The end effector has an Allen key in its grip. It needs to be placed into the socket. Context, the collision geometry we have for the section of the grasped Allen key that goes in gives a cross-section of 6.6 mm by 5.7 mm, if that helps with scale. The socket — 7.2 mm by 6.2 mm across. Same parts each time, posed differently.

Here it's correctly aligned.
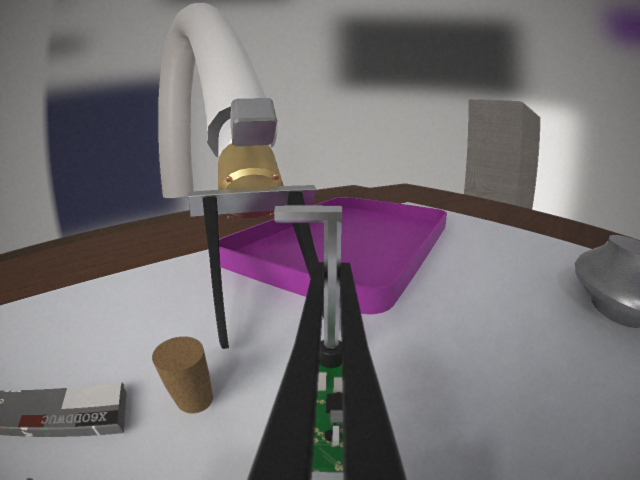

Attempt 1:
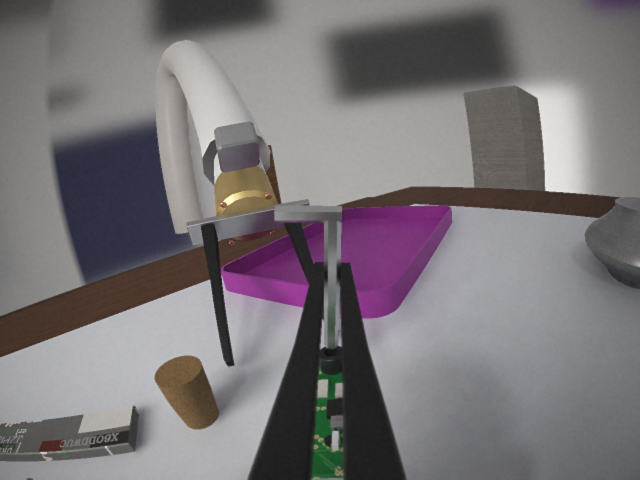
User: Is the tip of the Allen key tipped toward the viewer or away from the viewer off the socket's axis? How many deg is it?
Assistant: Away, 4.4 degrees
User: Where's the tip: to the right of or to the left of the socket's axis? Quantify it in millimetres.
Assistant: Right, 0.6 mm
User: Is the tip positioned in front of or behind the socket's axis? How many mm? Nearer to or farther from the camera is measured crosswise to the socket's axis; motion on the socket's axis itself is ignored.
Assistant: Behind, 2.5 mm
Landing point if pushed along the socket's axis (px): (331, 348)

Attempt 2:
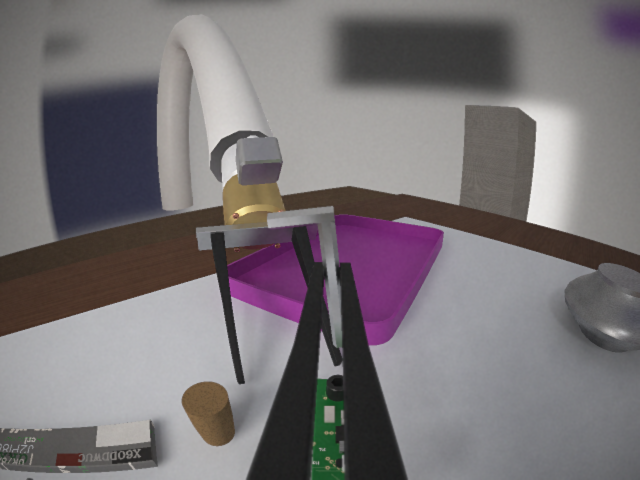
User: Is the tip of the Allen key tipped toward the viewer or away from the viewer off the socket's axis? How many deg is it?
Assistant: Away, 1.6 degrees
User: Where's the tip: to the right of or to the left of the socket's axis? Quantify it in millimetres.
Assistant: Right, 0.2 mm
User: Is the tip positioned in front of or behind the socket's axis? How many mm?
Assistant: In front, 1.3 mm
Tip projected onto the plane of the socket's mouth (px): (338, 383)

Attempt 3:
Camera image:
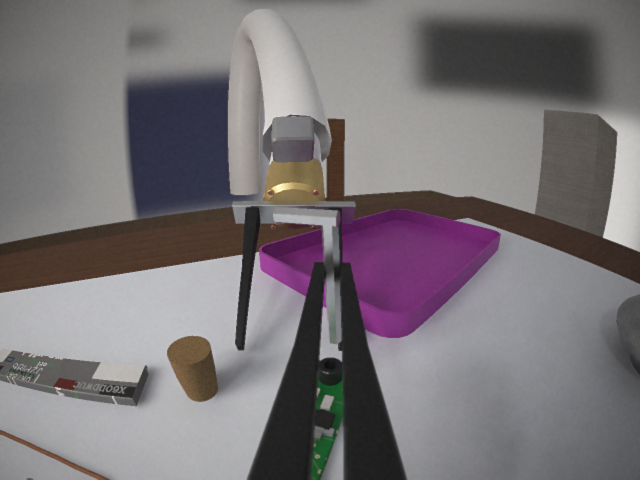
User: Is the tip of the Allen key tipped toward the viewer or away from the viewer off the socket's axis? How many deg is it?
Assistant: Away, 6.8 degrees
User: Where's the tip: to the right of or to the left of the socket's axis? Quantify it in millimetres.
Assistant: Right, 1.9 mm
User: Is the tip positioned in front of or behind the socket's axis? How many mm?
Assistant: Behind, 3.7 mm
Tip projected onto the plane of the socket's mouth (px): (334, 359)
